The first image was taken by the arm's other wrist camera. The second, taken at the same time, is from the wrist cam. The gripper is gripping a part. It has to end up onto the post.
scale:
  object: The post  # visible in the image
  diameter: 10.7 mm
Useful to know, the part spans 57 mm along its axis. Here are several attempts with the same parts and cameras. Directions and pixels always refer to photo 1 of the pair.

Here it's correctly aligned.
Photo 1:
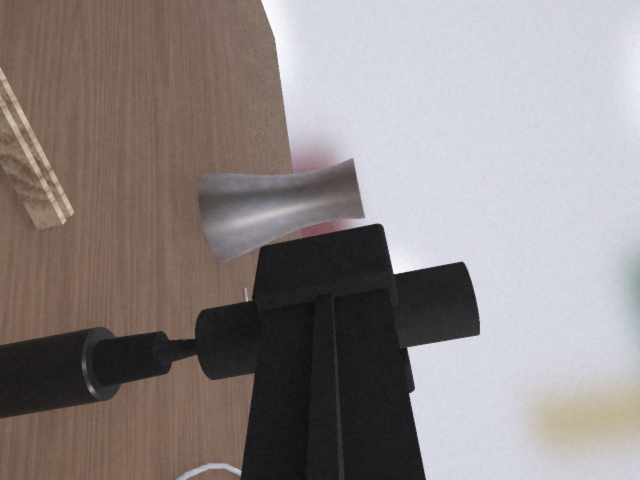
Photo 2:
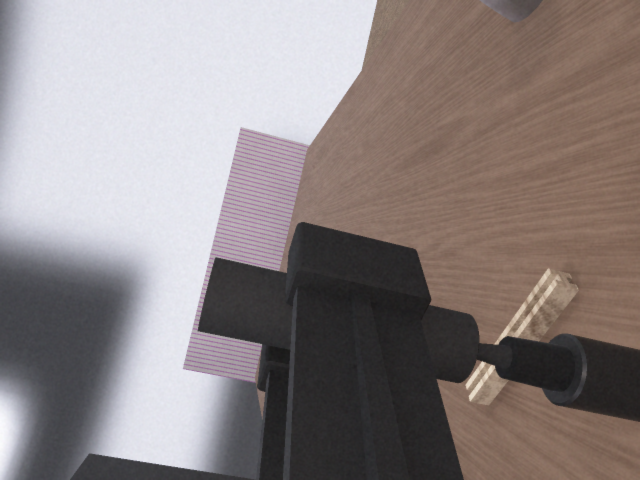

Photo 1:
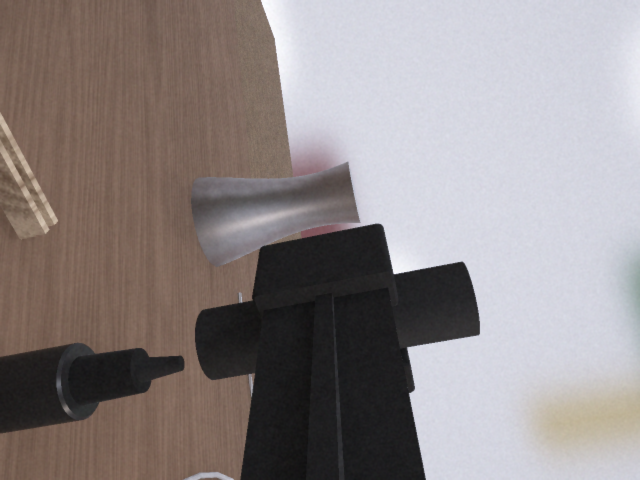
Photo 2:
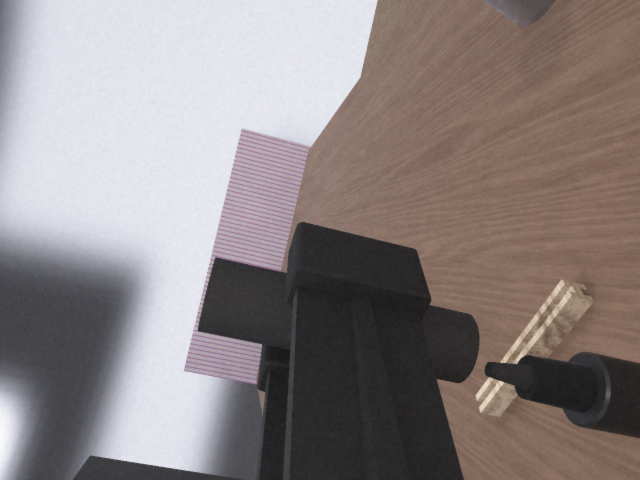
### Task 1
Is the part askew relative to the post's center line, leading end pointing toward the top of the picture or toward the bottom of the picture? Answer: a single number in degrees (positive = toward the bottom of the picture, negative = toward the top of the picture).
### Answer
0

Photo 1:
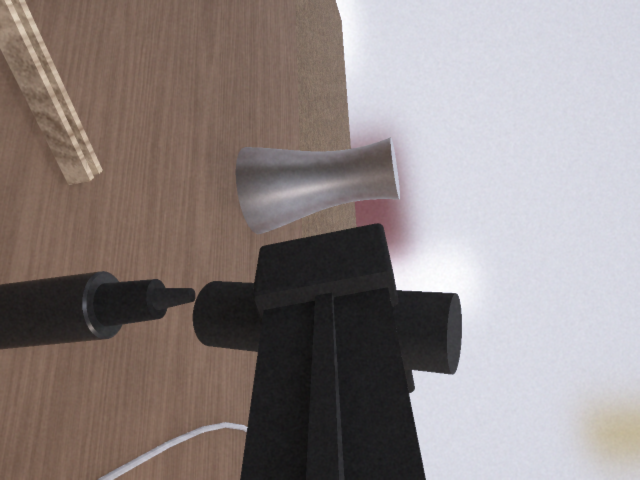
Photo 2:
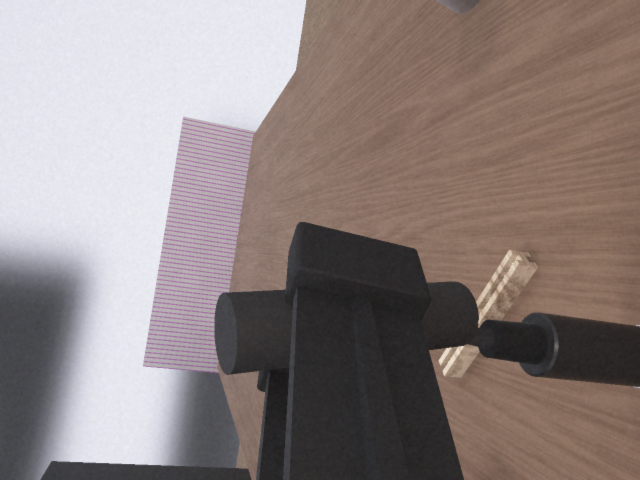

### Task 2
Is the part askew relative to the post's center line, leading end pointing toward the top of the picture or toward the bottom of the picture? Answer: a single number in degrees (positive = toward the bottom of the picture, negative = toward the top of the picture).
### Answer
-8

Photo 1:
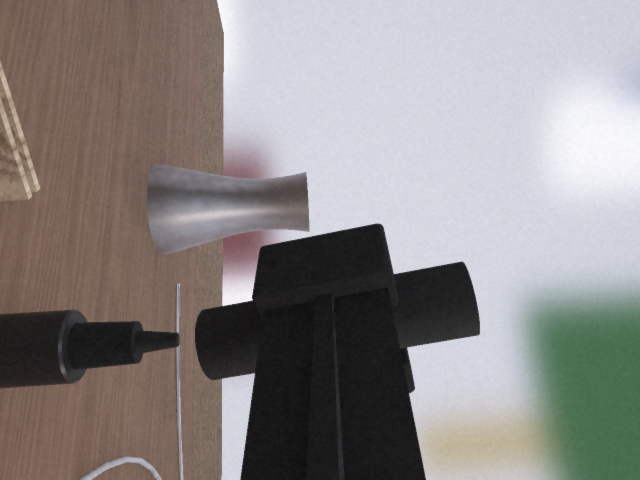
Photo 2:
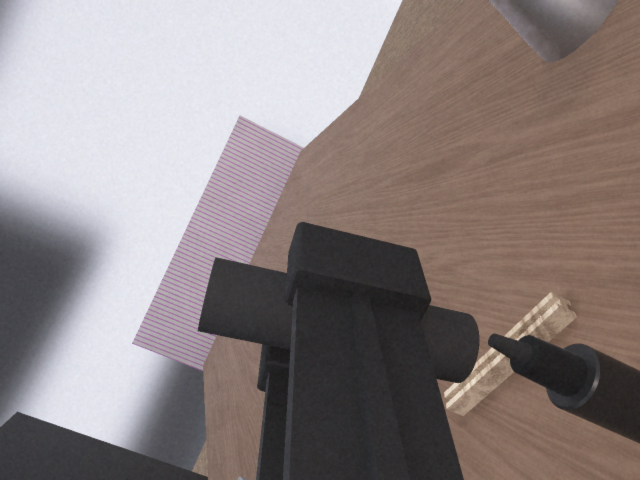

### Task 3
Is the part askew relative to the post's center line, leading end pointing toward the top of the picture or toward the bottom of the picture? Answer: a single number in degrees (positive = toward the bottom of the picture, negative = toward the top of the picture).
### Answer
6
